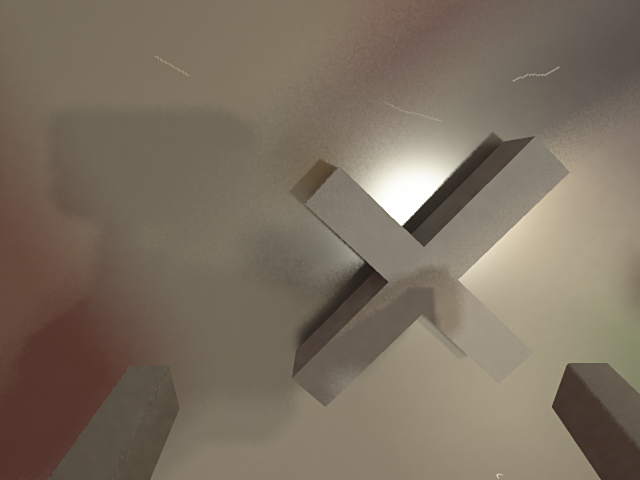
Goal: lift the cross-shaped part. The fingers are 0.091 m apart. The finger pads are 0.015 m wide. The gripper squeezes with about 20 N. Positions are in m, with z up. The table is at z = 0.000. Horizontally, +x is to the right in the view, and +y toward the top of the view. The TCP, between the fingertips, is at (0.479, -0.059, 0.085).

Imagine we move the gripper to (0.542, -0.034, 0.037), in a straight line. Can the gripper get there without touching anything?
Yes.
